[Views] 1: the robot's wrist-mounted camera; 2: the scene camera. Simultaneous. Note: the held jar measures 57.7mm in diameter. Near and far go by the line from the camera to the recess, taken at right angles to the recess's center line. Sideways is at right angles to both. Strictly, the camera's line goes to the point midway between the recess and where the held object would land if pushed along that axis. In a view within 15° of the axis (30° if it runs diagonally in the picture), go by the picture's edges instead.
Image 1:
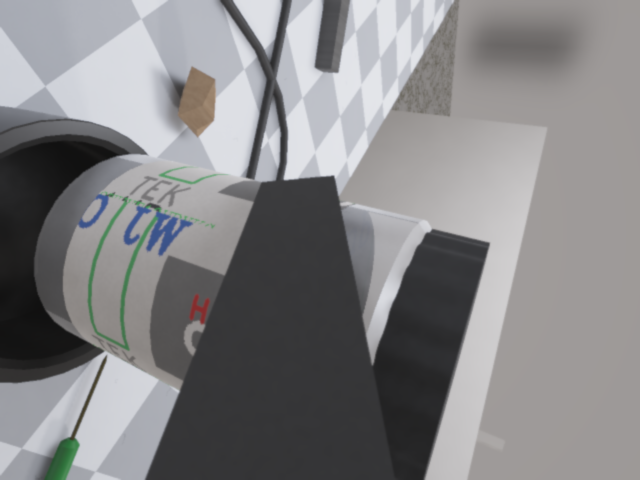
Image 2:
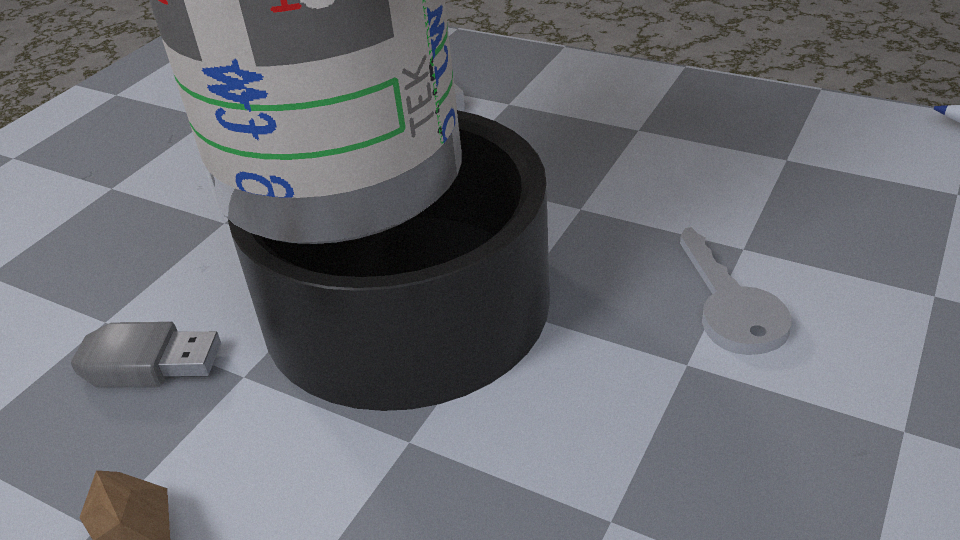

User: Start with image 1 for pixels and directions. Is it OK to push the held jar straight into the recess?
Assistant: No. Move the held jar 7.6 mm toward the bottom of the picture and 8.5 mm to the near side. Then slide it straight in.
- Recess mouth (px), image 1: (76, 253)
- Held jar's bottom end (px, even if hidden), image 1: (128, 245)
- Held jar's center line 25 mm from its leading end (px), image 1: (188, 268)
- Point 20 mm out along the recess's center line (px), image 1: (122, 272)
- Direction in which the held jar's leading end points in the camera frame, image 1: [-0.88, -0.24, 0.40]
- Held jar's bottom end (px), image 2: (340, 173)
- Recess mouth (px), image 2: (387, 185)
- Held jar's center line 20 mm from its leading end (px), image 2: (323, 97)
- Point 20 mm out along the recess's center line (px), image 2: (375, 113)
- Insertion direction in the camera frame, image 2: [0.07, 0.77, 0.64]
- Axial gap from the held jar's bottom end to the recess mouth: 8.1 mm
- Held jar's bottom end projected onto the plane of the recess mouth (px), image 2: (346, 202)
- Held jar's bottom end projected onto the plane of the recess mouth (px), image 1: (110, 239)
